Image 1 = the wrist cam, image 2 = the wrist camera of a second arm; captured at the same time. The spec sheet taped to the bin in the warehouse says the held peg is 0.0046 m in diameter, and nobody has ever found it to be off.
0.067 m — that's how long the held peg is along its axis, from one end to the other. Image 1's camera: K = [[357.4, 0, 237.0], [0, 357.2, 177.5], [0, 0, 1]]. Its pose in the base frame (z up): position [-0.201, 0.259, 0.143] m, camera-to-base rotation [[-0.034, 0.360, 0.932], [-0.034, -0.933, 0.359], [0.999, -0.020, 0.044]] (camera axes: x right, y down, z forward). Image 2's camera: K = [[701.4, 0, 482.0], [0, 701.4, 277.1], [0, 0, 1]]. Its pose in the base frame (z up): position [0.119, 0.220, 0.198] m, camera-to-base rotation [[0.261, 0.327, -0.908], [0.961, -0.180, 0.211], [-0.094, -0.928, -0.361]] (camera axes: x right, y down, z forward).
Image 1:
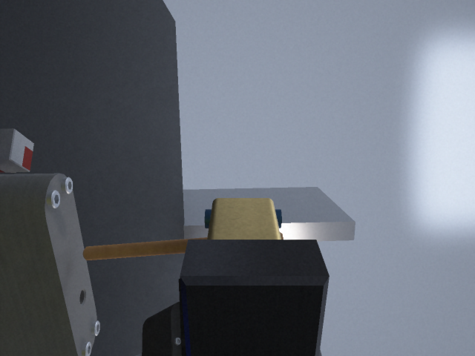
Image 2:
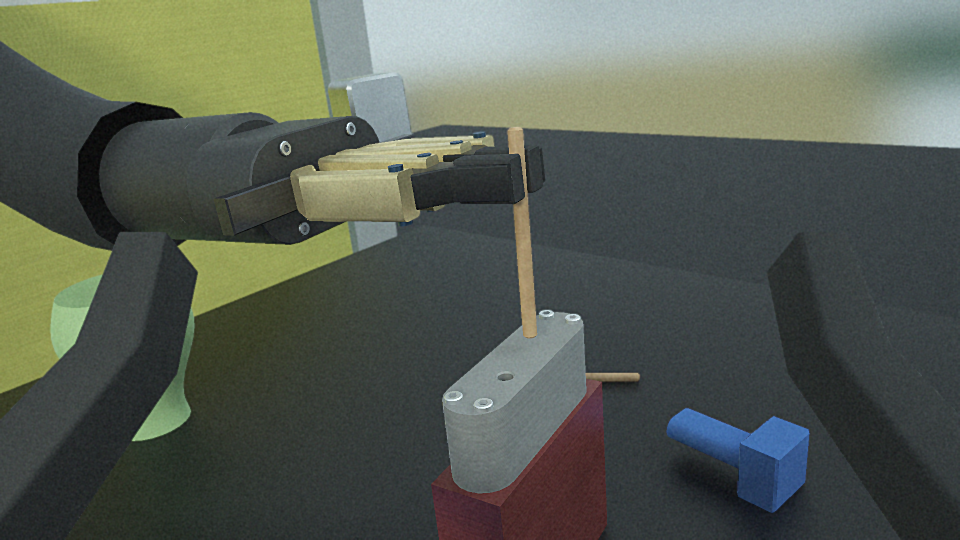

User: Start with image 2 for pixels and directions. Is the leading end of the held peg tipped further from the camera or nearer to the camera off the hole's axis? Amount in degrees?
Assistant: Nearer, 5°
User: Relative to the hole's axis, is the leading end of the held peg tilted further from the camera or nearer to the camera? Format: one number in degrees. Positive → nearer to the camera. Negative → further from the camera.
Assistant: 5
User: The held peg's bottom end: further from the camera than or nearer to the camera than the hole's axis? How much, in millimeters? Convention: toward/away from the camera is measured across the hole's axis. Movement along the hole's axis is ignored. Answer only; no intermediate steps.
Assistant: Further, 16.9 mm
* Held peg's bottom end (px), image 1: (85, 253)
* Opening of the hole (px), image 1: (83, 297)
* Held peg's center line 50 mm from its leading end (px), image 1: (232, 242)
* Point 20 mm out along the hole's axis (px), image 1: (139, 295)
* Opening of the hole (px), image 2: (505, 375)
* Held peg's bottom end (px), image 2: (530, 336)
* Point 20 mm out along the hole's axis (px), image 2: (499, 316)
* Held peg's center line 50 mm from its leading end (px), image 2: (519, 183)
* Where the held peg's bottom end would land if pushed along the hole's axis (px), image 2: (531, 348)
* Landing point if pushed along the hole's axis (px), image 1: (72, 254)
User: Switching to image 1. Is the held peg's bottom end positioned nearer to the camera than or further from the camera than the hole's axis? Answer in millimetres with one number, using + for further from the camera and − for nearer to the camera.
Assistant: -12.3
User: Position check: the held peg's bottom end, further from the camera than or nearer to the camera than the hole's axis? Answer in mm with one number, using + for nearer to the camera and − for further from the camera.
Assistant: 12.3
